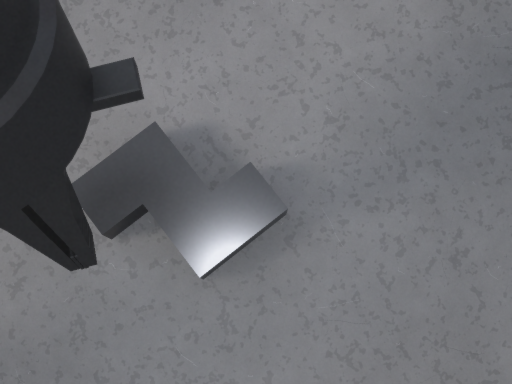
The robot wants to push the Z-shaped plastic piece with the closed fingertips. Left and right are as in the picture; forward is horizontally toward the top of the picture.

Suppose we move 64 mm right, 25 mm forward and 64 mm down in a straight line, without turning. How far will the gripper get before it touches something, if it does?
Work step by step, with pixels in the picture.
Path of the gripper's tip: (82, 253) to (230, 217)
Height above the table: 46 mm to -18 mm
After 36 mm, a finger hits the Z-shaped plastic piece at (154, 218).
Answer: About 36 mm
